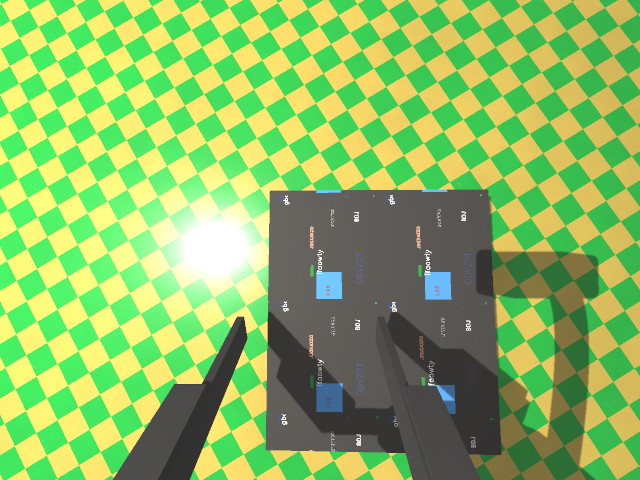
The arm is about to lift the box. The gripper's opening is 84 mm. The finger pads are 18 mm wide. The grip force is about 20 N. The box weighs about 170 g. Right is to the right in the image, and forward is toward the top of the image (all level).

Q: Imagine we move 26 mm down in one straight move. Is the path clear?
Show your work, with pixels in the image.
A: Path of the gripper's tip: [310, 326] to [312, 316]
Height above the table: 40 mm to 14 mm
After 14 mm, a finger hits the box at [372, 329].
Answer: No.
